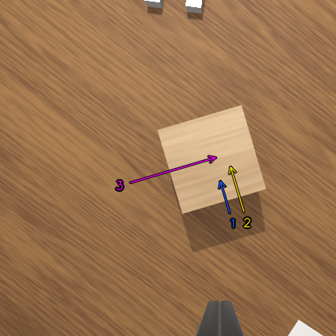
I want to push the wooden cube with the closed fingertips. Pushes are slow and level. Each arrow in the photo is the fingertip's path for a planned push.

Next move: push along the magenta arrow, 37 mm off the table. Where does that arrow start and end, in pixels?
From [130, 182] to [215, 157]

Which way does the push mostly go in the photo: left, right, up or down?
right

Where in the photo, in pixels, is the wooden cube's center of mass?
[212, 157]

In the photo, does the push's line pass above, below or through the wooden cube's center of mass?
Through it

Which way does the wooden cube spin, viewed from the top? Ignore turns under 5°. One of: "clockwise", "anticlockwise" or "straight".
straight
